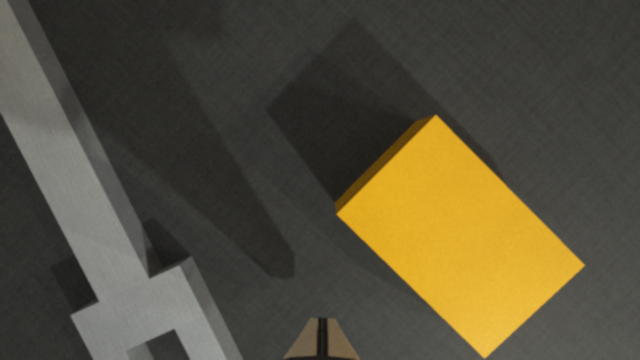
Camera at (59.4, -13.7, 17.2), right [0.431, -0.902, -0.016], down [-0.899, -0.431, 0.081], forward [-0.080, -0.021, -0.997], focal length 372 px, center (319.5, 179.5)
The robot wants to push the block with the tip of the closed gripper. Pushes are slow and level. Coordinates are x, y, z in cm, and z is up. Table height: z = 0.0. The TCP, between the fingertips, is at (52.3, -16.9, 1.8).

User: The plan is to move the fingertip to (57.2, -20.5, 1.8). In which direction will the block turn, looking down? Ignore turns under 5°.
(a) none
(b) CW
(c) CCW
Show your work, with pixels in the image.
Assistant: The push goes from (322, 330) to (450, 266).
In the image, it goes mostly right.
The center of mass is at (447, 231).
The push's line passes below the center of mass.
Pushing right, below the center of mass, turns it counterclockwise.
Answer: c

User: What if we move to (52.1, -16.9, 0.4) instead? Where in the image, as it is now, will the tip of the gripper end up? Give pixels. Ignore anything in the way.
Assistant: (320, 320)
